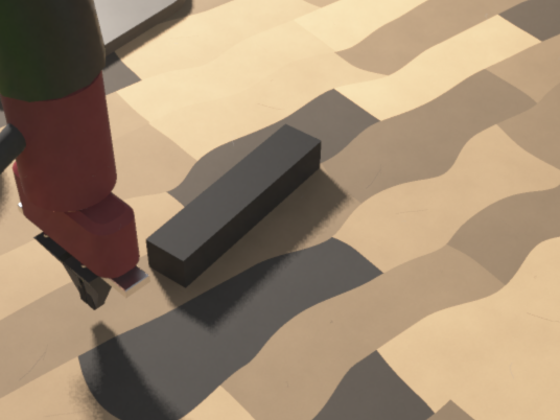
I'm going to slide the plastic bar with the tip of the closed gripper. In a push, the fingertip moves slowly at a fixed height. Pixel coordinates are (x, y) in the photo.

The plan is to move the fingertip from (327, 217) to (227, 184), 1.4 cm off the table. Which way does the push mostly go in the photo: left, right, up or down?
left

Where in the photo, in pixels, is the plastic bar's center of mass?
(238, 201)

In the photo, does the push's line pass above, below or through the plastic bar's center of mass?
Above it

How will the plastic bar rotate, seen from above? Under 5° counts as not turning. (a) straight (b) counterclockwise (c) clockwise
b
